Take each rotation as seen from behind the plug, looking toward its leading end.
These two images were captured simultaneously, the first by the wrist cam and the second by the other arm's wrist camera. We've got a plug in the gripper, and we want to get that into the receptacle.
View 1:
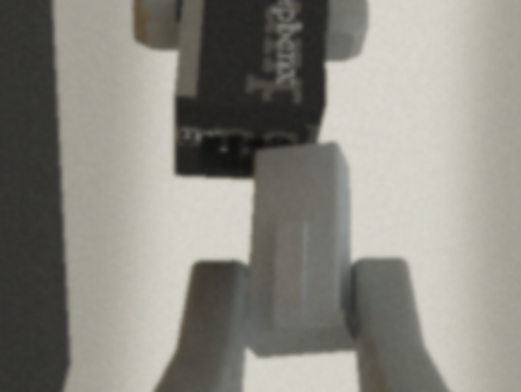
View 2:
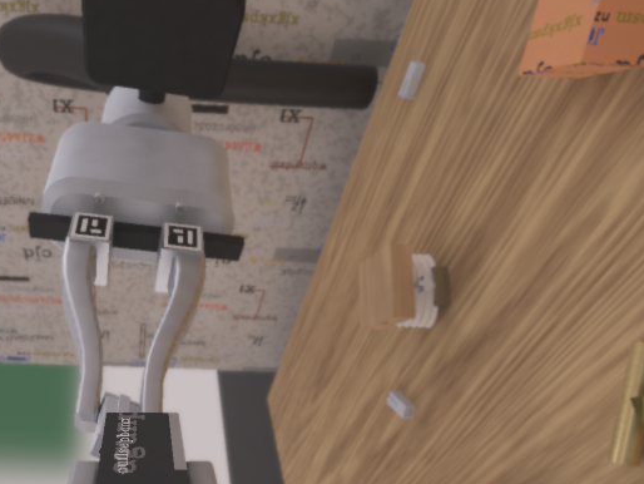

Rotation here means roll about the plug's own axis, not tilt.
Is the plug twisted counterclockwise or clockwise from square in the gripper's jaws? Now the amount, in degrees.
15° counterclockwise
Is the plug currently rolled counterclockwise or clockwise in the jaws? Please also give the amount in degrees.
15° counterclockwise
